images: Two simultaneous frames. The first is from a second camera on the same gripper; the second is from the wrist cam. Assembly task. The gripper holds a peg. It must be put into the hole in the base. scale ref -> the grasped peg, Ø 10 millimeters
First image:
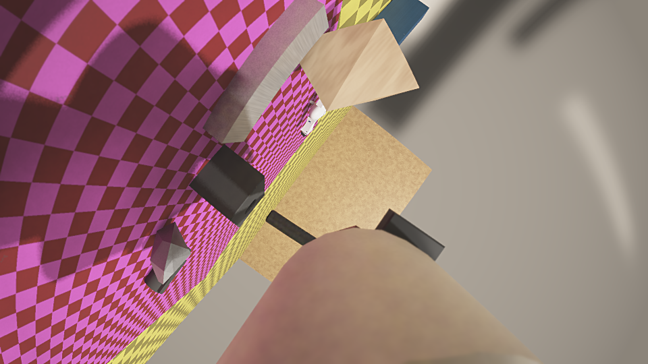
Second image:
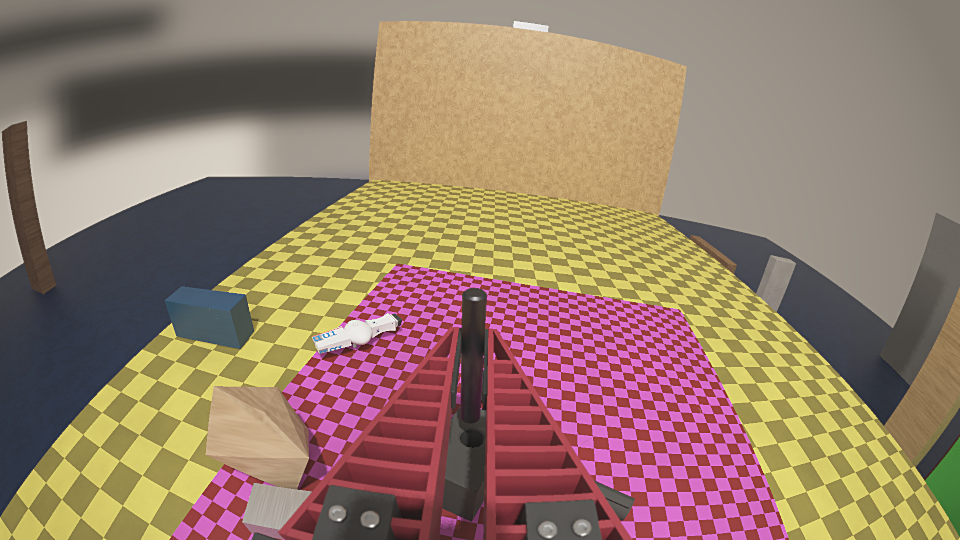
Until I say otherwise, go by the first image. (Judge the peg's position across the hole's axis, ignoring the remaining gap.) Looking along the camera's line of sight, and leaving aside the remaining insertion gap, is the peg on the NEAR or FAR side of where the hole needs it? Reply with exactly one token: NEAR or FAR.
FAR
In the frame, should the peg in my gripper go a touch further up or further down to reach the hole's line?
down
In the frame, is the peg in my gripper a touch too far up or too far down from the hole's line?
up
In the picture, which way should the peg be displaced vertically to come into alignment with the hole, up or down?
Down
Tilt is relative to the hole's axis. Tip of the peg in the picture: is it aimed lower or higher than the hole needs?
lower
